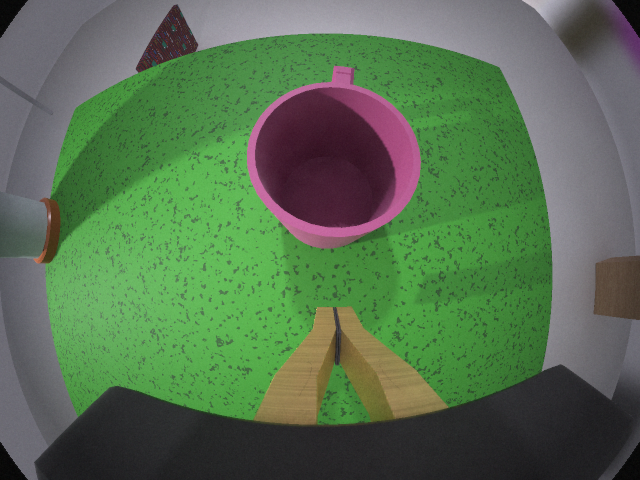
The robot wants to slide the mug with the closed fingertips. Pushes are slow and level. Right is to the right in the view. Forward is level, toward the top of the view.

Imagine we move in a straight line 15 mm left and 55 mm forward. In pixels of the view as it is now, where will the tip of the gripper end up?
[308, 226]

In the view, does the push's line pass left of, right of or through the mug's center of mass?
Left of it

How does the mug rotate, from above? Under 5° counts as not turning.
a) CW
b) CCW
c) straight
a
